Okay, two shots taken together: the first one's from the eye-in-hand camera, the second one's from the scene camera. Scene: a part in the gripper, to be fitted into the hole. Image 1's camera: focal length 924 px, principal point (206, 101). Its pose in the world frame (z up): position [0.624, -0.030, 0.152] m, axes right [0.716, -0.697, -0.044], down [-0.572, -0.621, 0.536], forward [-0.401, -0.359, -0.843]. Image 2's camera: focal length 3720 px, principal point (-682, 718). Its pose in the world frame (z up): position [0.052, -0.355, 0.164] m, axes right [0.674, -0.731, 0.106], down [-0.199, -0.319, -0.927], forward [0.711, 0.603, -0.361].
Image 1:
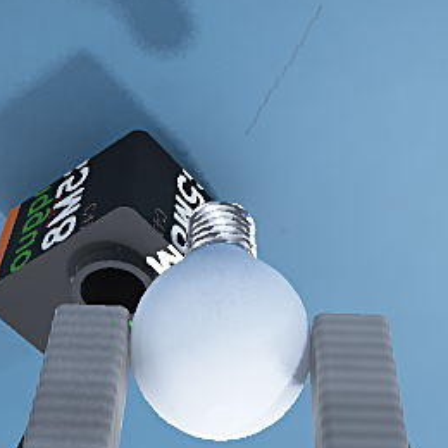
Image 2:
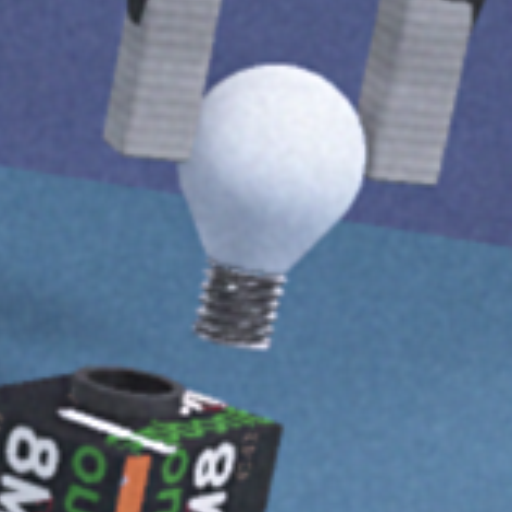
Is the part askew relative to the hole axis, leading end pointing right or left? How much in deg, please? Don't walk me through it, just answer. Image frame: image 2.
left, 1 degree
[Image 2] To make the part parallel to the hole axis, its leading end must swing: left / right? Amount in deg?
right, 1 degree
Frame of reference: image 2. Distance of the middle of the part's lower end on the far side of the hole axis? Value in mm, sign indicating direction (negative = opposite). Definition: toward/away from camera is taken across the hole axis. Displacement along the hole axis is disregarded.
24
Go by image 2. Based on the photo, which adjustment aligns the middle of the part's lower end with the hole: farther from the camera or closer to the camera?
closer
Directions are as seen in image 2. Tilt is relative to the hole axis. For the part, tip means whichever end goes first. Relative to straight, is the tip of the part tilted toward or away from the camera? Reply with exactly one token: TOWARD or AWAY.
TOWARD
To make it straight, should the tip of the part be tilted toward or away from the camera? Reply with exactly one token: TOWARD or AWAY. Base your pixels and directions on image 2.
AWAY
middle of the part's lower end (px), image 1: (220, 225)
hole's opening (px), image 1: (113, 292)
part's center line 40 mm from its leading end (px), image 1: (221, 411)
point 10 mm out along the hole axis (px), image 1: (106, 332)
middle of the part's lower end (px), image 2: (229, 340)
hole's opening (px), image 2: (130, 381)
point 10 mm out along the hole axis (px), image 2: (143, 314)
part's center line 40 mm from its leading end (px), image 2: (290, 73)
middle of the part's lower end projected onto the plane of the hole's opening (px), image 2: (226, 357)
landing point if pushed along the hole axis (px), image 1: (220, 216)
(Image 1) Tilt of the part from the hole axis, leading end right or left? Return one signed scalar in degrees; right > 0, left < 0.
-2
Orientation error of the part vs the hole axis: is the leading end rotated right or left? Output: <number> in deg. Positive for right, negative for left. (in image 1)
-2
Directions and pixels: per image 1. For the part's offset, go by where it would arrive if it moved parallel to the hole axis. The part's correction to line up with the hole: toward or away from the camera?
Away
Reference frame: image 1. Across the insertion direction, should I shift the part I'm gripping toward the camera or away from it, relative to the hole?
I should shift it away from the camera.
